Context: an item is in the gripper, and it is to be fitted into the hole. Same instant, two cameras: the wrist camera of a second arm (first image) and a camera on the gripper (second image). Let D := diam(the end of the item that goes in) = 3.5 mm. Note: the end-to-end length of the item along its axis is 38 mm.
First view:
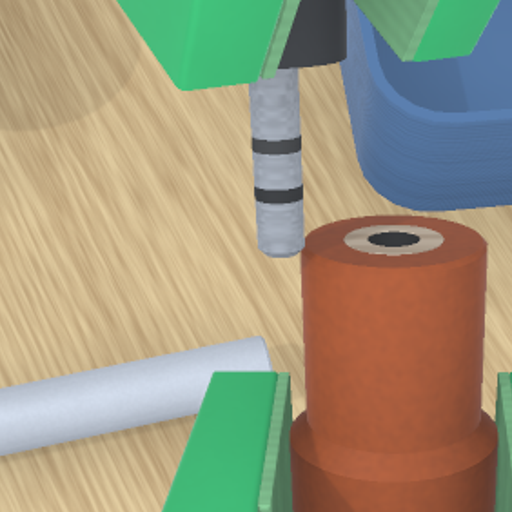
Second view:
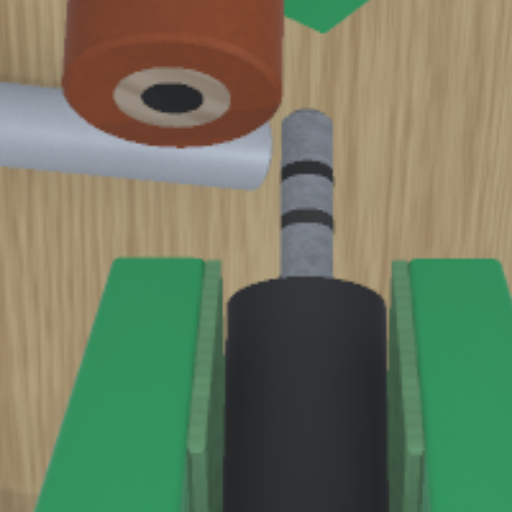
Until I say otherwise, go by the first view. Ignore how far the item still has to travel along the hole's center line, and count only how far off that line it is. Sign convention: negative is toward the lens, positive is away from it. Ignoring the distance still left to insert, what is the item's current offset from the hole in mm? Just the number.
-3.5

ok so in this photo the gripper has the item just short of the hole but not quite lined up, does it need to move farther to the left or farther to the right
farther to the right
